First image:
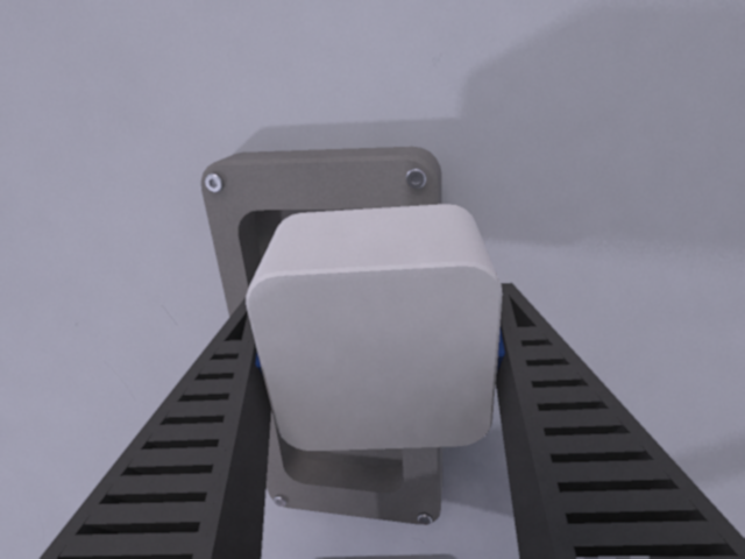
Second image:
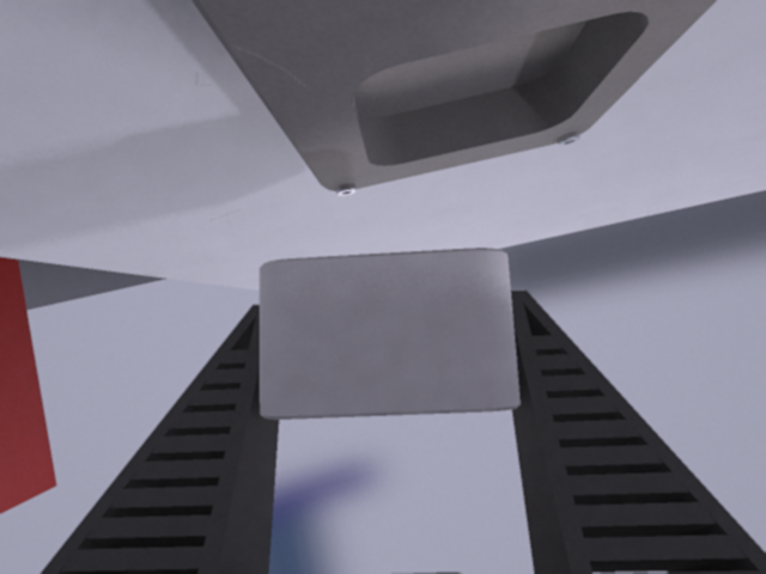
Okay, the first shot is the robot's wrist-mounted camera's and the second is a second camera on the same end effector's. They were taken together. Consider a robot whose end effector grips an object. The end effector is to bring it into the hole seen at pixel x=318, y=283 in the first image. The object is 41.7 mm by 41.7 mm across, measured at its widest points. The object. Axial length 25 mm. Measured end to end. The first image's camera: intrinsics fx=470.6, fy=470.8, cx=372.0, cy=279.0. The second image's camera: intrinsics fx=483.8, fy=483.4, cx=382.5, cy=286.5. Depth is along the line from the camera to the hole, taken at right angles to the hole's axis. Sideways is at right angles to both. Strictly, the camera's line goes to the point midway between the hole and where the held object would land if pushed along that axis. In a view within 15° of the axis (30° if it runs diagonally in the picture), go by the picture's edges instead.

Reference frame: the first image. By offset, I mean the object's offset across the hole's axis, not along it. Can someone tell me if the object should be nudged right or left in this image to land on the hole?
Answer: It should be nudged left.
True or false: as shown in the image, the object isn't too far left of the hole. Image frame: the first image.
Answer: True
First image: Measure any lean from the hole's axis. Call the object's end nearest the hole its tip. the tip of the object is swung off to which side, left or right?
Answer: left
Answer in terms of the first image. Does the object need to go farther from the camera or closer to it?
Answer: Farther from the camera, by 20.2 mm.
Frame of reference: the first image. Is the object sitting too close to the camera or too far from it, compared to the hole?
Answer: Too close
